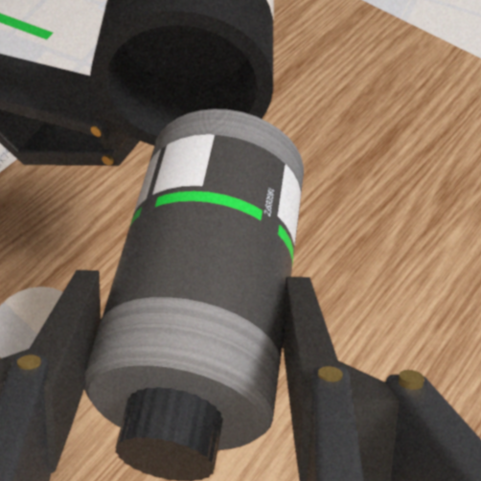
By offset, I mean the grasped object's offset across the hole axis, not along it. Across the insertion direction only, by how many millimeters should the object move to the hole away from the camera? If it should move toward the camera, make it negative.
-9.3 mm
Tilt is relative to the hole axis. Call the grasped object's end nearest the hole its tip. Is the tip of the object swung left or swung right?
It's swung right.
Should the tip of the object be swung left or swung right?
It should be swung left.
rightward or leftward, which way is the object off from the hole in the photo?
rightward
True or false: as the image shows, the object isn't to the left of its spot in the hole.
True
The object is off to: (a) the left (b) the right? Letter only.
b
